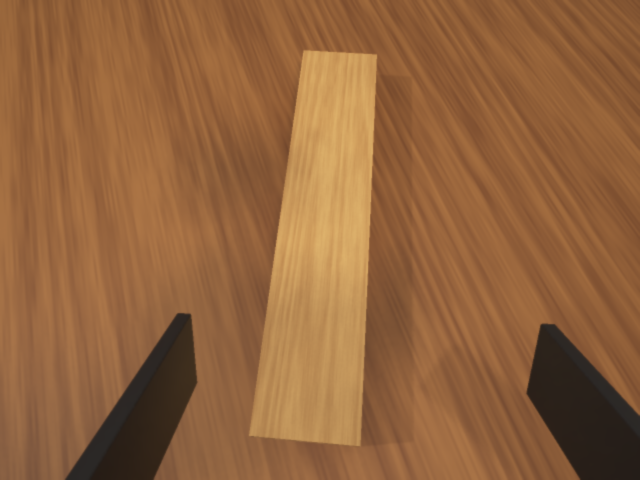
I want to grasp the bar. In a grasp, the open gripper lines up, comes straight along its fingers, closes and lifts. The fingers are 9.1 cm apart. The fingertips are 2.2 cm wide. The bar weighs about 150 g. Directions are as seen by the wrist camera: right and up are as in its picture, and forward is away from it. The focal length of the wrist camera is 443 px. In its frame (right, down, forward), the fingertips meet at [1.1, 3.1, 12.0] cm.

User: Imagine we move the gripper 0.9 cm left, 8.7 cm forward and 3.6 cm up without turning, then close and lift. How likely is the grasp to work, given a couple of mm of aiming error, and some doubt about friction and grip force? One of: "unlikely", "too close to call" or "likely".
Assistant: too close to call
